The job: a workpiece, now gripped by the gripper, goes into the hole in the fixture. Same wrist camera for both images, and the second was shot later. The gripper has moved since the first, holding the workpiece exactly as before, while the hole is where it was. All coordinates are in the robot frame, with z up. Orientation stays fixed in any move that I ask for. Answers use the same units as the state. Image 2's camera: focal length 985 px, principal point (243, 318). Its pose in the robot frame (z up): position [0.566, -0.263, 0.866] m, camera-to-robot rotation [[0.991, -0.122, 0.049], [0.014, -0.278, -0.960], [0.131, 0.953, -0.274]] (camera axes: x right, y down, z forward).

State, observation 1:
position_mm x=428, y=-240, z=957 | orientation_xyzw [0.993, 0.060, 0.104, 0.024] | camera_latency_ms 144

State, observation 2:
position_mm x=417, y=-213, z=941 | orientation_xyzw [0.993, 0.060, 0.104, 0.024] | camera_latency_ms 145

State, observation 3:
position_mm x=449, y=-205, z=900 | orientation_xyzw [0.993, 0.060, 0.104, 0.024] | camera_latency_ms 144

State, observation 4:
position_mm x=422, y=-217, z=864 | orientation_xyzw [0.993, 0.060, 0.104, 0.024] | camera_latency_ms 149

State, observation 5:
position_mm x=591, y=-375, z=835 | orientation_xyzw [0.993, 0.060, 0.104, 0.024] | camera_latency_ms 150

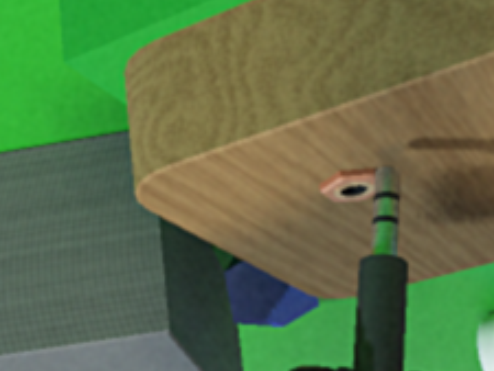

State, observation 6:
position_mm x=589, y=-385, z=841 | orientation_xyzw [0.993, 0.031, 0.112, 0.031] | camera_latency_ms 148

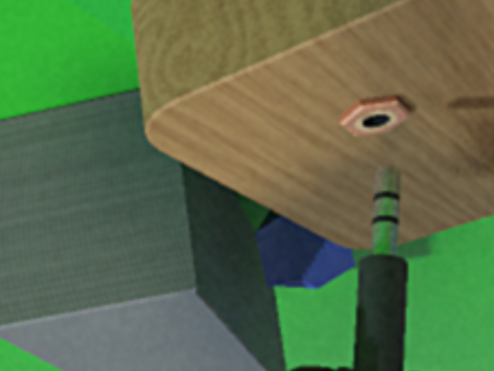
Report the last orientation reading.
[0.993, 0.031, 0.112, 0.031]

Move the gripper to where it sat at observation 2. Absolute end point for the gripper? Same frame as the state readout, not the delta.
x=417, y=-213, z=941

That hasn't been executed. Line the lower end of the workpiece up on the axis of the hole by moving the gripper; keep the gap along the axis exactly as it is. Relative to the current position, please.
x=0, y=-2, z=0
